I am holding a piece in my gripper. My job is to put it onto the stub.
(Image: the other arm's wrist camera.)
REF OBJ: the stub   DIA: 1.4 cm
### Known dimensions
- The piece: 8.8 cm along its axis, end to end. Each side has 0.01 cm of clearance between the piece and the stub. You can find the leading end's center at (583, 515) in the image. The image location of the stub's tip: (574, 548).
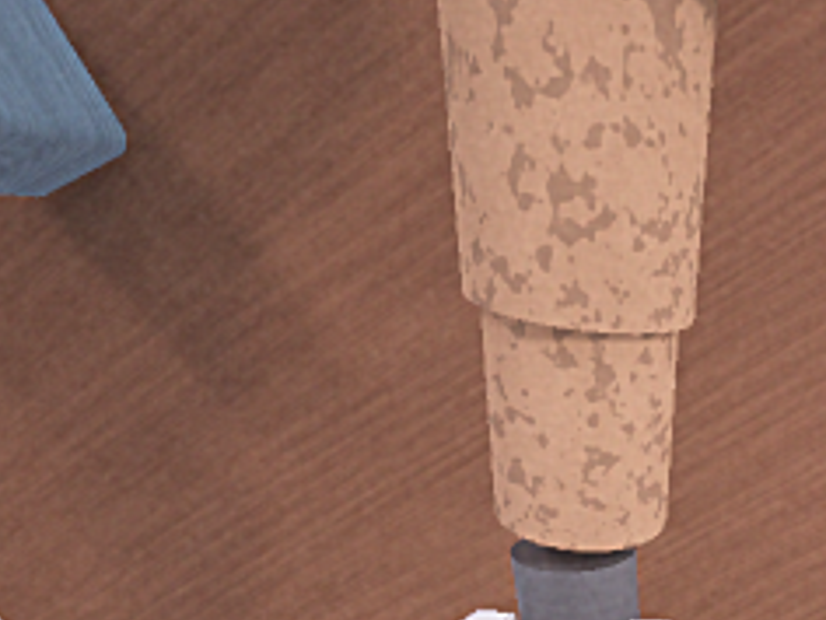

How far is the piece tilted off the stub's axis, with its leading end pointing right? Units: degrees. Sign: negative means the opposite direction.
-5

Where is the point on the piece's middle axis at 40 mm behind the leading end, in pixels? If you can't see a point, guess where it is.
(581, 51)

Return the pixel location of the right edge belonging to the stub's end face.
(635, 545)

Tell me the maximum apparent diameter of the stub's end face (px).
125 px

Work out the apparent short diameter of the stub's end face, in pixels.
44 px

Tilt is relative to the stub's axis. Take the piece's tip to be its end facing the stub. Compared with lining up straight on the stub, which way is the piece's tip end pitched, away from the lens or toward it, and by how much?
Away from the lens, 6°

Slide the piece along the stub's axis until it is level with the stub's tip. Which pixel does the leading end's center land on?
(586, 548)
